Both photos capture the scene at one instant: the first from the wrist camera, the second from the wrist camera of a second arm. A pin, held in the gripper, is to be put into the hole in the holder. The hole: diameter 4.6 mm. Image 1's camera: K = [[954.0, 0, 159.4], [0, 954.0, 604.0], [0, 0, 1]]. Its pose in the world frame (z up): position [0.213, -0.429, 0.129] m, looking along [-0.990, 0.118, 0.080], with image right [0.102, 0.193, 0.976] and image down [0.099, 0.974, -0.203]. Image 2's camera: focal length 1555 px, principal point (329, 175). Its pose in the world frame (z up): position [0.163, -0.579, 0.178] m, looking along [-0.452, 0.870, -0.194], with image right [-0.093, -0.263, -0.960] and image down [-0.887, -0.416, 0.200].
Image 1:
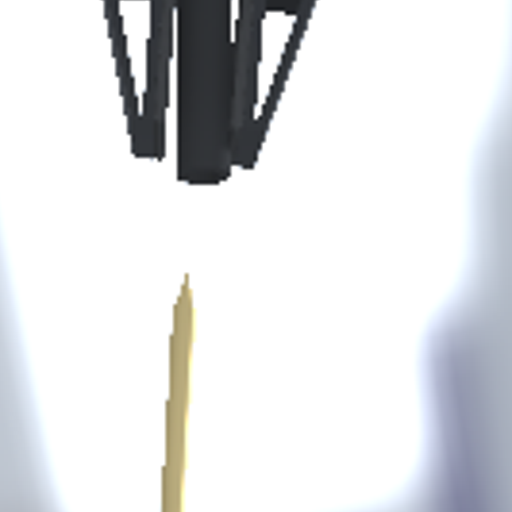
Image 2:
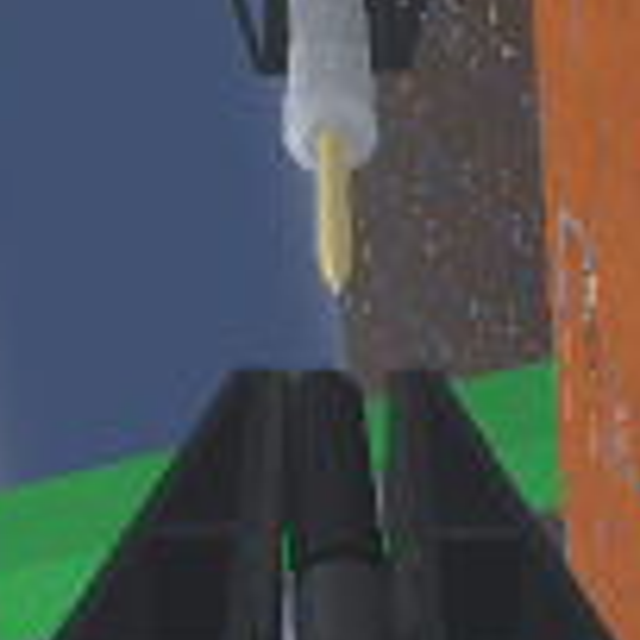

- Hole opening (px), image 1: (202, 176)
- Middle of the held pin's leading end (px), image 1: (186, 274)
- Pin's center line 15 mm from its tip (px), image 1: (179, 390)
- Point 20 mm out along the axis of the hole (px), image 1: (200, 330)
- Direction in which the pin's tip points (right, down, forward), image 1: [0.06, -0.99, -0.09]
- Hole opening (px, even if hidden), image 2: (322, 402)
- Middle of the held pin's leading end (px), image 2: (336, 292)
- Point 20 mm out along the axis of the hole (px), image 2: (311, 286)
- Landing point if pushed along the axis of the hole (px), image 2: (346, 371)
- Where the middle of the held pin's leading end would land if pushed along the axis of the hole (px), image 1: (188, 167)

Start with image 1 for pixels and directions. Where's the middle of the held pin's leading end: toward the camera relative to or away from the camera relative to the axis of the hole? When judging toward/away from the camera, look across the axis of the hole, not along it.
Toward

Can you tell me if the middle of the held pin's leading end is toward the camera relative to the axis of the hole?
Yes

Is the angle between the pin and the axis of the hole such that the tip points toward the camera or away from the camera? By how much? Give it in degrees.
1° away

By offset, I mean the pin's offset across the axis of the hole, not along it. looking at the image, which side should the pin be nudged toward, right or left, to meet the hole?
right

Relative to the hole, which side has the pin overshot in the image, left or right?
Left

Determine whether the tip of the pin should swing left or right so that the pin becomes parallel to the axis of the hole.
Left
